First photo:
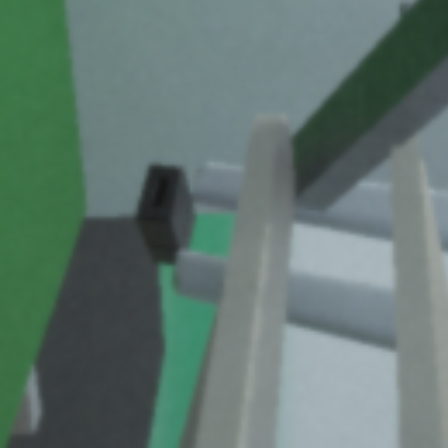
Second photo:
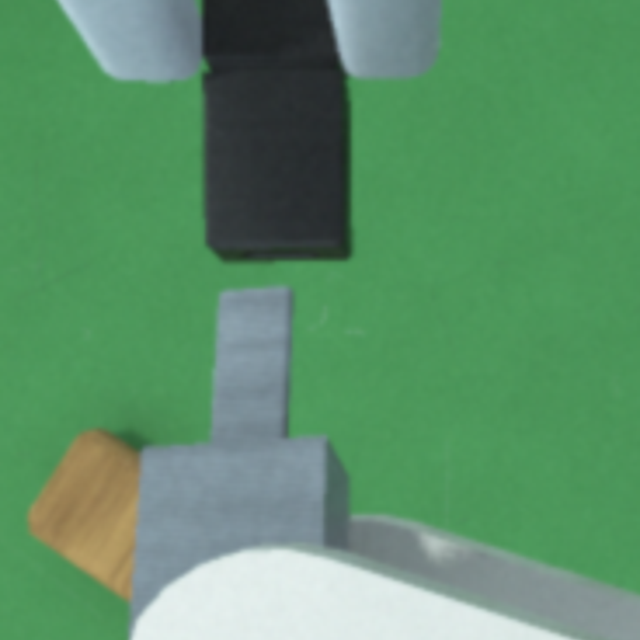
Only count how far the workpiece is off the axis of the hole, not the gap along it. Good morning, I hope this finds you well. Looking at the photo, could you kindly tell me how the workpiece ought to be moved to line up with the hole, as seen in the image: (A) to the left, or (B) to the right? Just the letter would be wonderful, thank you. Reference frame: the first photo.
A
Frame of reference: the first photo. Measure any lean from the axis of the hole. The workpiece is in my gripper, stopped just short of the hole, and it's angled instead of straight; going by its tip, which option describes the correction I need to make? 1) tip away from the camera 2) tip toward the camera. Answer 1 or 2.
2
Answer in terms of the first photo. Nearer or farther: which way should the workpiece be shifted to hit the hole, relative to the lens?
Farther
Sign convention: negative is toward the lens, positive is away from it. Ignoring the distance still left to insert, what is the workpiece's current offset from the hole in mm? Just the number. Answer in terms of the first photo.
-9.0
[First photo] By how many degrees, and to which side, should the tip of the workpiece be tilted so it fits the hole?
19° to the right
